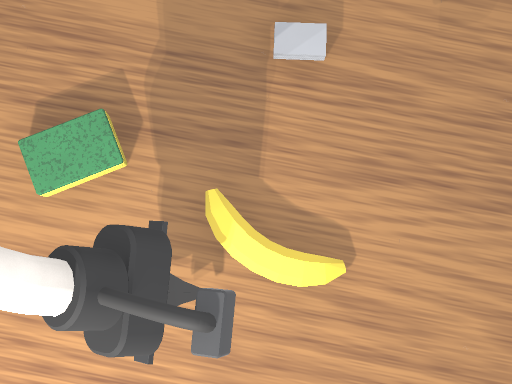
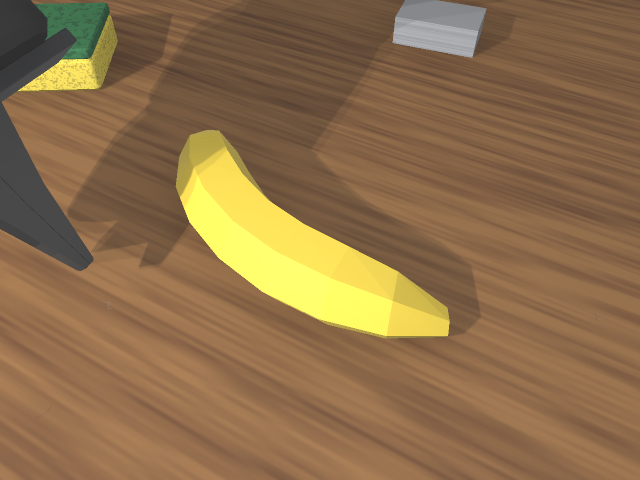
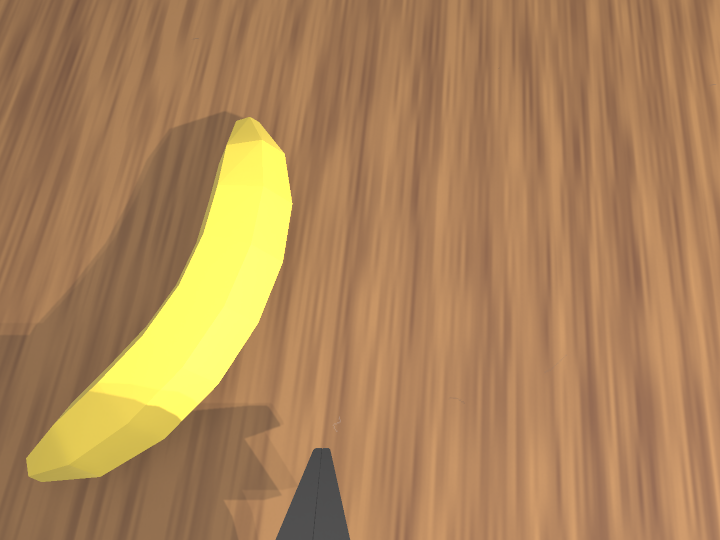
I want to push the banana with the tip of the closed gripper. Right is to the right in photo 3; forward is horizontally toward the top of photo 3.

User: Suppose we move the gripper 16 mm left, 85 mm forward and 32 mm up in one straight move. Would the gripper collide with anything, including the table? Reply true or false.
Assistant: false
